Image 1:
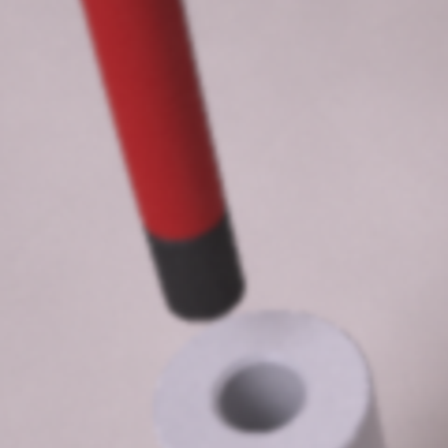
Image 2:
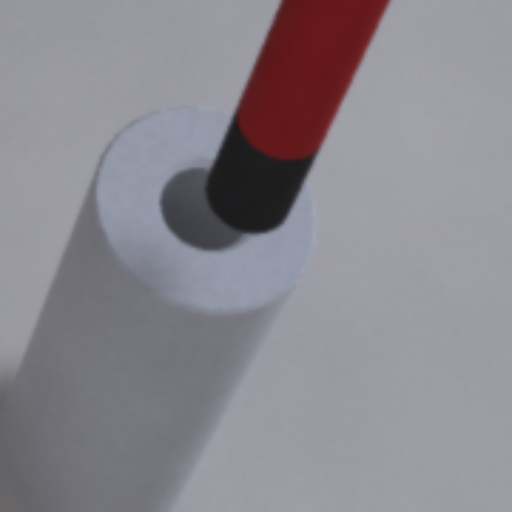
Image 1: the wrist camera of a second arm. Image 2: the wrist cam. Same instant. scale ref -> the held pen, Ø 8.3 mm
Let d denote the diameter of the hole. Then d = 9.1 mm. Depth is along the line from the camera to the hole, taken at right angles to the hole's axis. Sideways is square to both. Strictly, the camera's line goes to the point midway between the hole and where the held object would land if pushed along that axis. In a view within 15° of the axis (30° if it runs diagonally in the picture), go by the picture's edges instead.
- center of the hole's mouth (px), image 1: (260, 393)
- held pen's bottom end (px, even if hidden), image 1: (206, 296)
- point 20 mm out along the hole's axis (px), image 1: (223, 260)
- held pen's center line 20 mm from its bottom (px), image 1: (169, 153)
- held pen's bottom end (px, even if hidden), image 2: (245, 200)
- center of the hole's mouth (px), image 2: (206, 204)
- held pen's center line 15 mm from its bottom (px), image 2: (286, 108)
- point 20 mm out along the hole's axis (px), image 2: (257, 94)
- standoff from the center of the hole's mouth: 11 mm
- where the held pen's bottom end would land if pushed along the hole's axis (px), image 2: (218, 256)
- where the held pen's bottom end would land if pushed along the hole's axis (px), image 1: (226, 363)
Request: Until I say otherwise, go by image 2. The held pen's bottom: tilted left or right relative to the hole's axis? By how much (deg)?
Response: 1 deg right
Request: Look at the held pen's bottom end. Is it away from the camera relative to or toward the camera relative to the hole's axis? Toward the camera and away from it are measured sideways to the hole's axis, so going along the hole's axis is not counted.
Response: toward
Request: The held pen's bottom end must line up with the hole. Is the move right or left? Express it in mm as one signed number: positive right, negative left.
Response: -3
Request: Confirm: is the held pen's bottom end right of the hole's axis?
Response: yes
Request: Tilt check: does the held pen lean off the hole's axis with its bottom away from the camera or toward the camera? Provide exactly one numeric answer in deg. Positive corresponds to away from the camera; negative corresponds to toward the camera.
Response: -2
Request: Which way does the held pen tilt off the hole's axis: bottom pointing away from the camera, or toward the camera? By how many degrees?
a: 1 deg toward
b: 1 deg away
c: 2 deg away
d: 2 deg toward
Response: d
